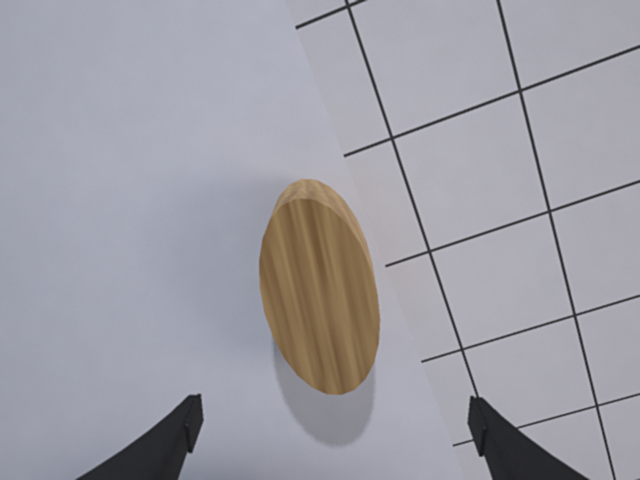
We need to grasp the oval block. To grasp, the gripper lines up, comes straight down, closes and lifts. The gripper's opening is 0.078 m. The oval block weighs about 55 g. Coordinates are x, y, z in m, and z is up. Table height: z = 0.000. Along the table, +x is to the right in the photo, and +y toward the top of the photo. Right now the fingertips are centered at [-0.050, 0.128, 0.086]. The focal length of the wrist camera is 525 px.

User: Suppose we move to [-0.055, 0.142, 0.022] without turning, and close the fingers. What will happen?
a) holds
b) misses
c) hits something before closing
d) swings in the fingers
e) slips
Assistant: a
